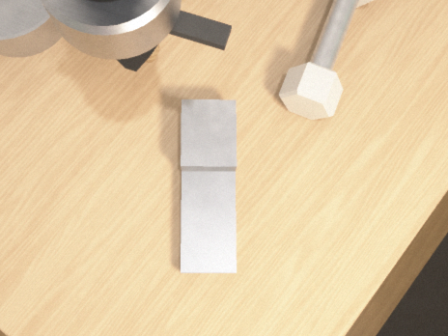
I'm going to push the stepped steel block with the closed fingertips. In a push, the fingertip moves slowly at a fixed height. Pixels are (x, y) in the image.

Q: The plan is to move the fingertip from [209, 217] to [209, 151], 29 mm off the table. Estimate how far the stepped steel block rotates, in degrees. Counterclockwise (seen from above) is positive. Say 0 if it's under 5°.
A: 0
